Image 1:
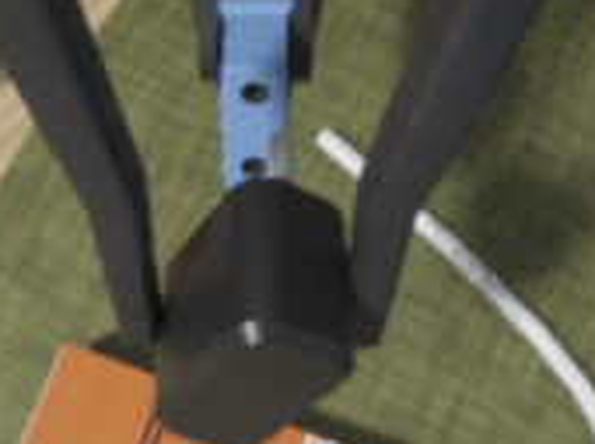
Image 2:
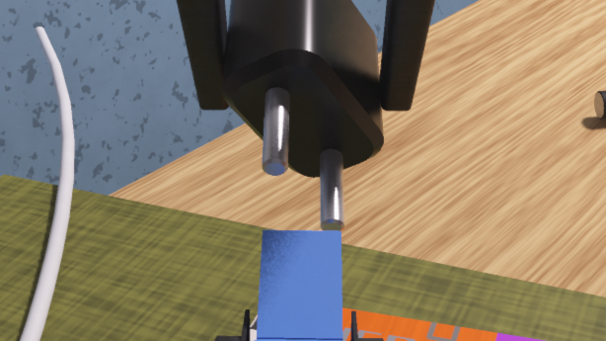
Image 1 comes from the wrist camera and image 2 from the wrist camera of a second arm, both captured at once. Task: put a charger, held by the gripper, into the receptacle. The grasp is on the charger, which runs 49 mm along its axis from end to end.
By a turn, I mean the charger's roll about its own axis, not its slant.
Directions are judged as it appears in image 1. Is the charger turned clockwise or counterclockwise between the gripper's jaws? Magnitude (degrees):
Clockwise, 31°
